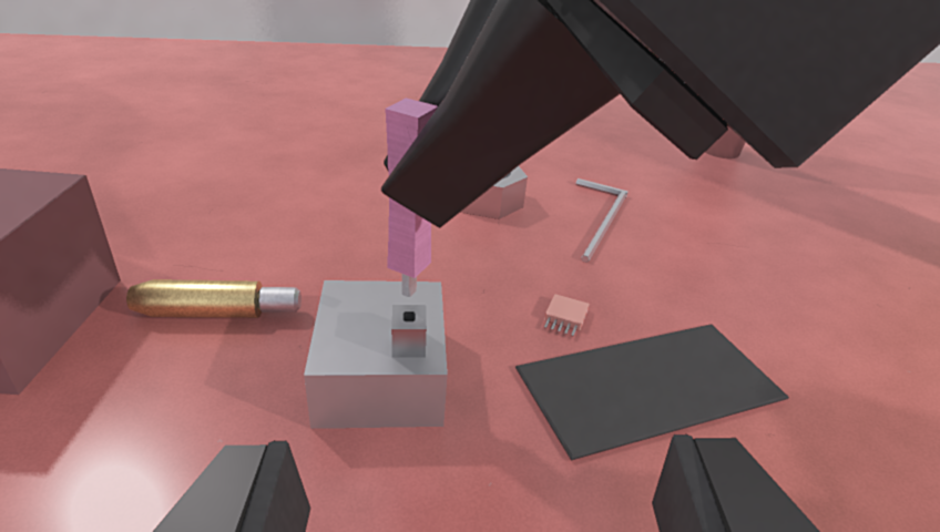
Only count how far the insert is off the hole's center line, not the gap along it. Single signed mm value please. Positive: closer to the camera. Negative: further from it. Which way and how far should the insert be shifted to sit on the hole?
6.2
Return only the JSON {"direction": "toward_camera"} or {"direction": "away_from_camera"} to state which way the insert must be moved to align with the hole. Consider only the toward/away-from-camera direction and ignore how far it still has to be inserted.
{"direction": "toward_camera"}
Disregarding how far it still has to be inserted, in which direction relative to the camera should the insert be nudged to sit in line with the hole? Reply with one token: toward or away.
toward
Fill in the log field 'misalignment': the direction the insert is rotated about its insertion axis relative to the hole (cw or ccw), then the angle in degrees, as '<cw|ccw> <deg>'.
cw 32
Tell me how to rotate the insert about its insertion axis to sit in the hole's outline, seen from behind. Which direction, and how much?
Counterclockwise, 32 degrees
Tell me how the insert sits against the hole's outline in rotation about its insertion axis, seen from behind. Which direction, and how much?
Clockwise, 32 degrees
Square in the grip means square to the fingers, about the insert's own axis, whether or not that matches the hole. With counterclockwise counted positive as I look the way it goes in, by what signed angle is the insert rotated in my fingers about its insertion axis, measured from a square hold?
-32°
